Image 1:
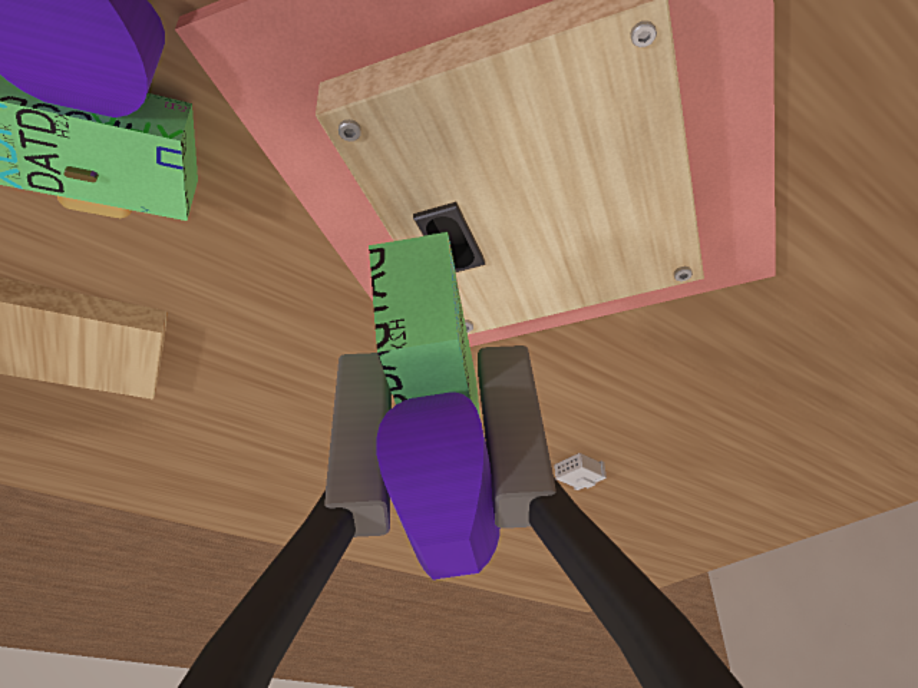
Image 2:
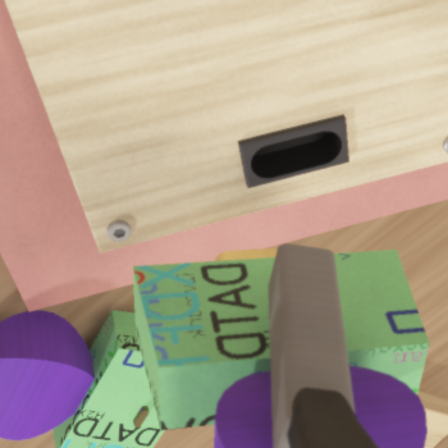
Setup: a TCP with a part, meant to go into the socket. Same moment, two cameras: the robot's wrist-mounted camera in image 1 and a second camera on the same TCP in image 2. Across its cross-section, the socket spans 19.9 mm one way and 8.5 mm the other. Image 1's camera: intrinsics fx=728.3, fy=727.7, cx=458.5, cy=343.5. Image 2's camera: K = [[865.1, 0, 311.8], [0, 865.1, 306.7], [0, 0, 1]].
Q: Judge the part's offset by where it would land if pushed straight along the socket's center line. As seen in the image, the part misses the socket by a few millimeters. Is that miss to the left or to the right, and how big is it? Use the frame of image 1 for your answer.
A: To the left, 6.0 mm
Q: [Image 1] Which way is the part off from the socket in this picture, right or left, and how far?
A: Left, 6.0 mm
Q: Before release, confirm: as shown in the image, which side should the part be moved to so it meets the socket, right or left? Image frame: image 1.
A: Right
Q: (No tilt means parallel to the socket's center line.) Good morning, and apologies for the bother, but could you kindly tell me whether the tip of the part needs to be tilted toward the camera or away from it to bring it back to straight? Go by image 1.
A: Toward
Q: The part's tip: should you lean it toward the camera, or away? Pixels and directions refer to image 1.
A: toward
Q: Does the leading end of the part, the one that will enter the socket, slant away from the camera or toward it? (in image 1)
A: away
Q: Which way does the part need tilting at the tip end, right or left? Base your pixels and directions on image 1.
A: Right
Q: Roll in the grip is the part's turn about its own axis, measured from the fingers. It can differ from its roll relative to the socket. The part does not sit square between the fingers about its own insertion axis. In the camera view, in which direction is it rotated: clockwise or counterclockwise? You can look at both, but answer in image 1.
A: Counterclockwise
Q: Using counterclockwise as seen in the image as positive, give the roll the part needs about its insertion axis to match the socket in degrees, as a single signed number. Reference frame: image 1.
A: 12.3
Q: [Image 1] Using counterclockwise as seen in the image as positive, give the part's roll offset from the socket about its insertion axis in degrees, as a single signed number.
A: -12.3
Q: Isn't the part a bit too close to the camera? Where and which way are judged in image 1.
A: Yes
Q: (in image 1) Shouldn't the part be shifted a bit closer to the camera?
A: No
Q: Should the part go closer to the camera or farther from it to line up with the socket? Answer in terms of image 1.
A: Farther
